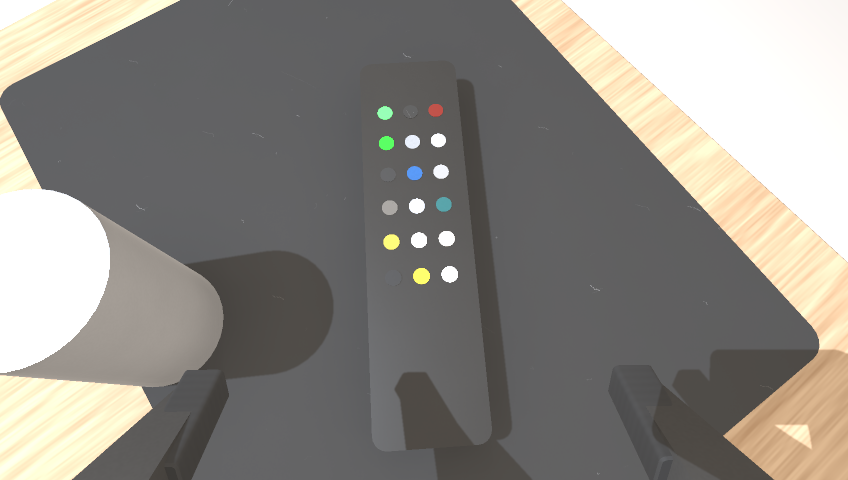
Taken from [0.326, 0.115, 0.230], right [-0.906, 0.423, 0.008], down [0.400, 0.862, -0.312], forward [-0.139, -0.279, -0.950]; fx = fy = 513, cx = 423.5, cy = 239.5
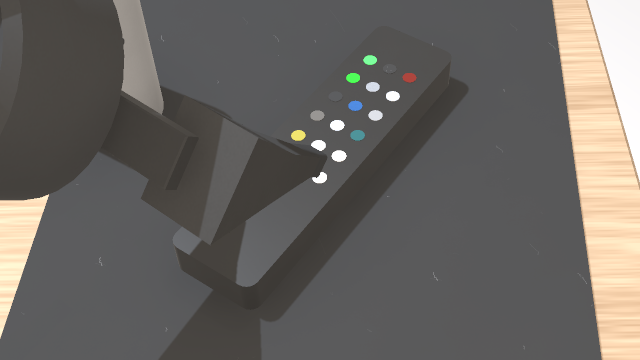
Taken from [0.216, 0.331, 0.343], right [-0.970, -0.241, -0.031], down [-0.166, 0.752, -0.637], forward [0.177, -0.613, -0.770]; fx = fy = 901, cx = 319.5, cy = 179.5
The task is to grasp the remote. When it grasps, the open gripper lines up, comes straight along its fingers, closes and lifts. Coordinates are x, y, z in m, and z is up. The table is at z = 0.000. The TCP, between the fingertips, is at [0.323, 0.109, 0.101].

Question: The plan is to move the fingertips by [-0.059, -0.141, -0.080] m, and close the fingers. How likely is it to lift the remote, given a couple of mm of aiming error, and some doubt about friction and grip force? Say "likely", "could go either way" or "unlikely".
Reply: could go either way

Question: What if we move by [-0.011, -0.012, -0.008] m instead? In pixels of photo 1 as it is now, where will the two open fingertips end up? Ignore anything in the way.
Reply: [261, 322] and [609, 319]

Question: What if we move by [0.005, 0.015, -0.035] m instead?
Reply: [268, 442] and [580, 438]

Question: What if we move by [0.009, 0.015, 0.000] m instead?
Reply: [209, 462] and [609, 456]

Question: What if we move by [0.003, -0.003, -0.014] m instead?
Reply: [231, 380] and [577, 376]
